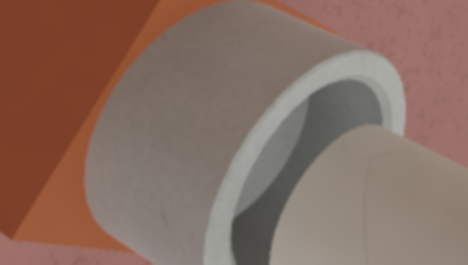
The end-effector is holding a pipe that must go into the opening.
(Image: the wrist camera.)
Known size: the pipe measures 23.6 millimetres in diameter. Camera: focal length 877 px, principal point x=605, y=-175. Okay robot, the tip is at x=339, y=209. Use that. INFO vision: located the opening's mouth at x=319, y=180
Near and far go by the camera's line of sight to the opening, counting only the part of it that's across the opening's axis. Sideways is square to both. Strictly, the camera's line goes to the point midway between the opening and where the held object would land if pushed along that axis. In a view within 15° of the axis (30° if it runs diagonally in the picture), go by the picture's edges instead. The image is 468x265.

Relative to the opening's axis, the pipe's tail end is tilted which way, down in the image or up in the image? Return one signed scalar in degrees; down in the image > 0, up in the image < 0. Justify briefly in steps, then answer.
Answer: Tip at x=339, y=209
10 mm back along its center line: x=395, y=241
If it were straight, that would be at x=395, y=241
The difference has a component of 0.4 px down in the image
At about 8.59 px/mm, that's 0.4 / 8.59 = 0.0 mm
Its tail end leans asin(0.0 / 10) = 0° that way
Answer: 0

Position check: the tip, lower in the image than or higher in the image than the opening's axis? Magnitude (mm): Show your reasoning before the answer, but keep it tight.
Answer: Tip at x=339, y=209, opening at x=319, y=180
Gap along the axis ≈ 4.1 mm
Pushed straight in, it lands at x=317, y=197
Its miss has a component of 16.4 px down in the image
Scale that way ≈ 8.16 px/mm
Offset = 16.4 / 8.16 = 2.0 mm
Answer: Lower, 2.0 mm

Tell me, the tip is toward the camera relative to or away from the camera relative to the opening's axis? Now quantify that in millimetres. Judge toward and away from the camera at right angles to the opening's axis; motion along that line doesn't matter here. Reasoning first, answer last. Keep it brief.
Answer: Tip at x=339, y=209, opening at x=319, y=180
Gap along the axis ≈ 4.1 mm
Pushed straight in, it lands at x=317, y=197
Its miss has a component of 6.6 px away from the camera
Scale that way ≈ 3.96 px/mm
Offset = 6.6 / 3.96 = 1.7 mm
Answer: Away, 1.7 mm
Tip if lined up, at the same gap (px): x=341, y=192
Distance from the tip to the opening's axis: 2.6 mm
